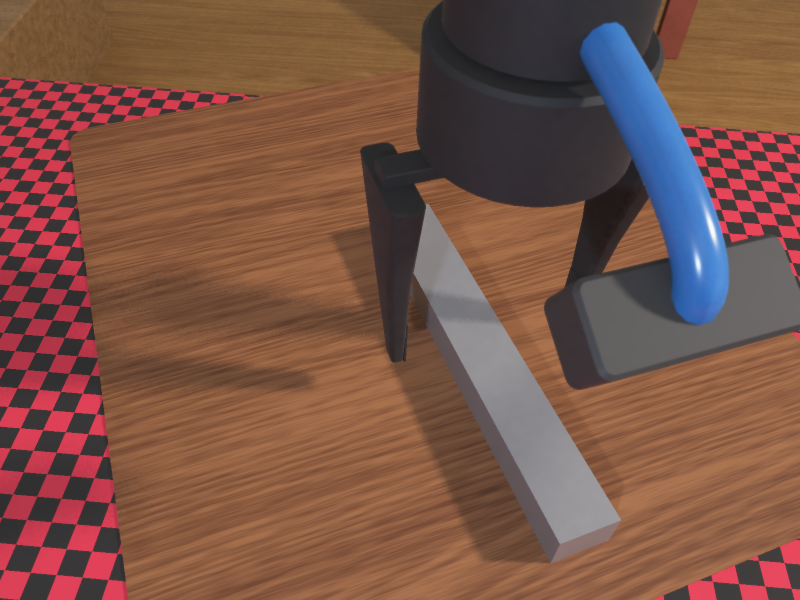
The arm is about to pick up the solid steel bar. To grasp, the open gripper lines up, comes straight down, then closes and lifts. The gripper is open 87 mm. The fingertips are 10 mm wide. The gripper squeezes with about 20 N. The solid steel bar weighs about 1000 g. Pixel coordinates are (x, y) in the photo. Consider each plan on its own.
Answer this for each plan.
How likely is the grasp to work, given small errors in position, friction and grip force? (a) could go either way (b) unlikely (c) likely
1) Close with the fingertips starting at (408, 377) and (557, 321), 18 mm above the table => a
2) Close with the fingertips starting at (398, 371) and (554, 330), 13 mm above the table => c
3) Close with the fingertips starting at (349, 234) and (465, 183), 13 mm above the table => b
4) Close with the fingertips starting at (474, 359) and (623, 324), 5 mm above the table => b
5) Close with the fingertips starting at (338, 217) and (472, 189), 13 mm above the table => b
